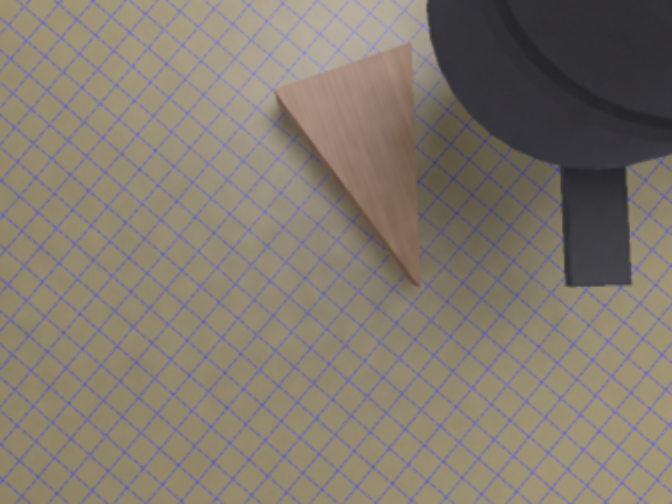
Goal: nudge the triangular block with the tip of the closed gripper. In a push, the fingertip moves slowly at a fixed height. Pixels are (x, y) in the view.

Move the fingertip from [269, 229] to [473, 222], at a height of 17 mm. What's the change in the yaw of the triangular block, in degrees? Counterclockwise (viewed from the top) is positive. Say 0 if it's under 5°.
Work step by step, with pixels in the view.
In the view, it goes mostly right.
The center of mass is at [366, 143].
The push's line passes below the center of mass.
Pushing right, below the center of mass, turns it counterclockwise.
Answer: 41
